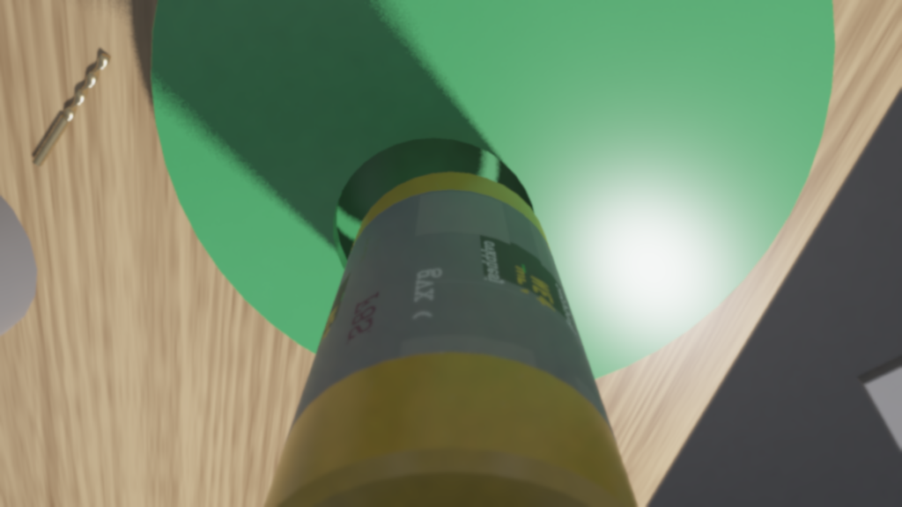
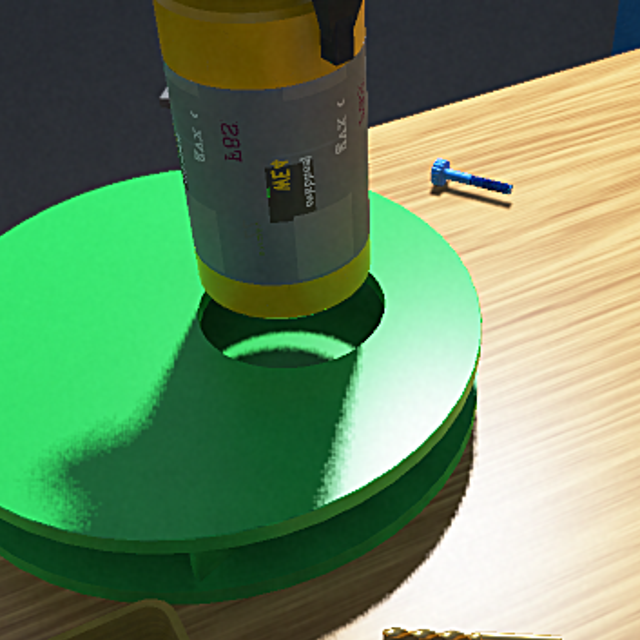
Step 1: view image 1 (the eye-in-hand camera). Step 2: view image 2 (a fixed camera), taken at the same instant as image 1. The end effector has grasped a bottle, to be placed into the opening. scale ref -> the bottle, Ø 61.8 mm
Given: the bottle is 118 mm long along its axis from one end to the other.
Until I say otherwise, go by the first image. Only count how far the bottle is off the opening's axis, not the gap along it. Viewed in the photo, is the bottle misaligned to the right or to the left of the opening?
Right

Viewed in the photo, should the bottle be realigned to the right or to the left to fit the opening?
Left

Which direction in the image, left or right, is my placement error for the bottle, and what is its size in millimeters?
Right, 5.5 mm

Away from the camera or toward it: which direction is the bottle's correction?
Toward the camera.

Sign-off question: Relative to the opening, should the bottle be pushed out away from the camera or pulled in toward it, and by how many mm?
In toward the camera, 2.4 mm
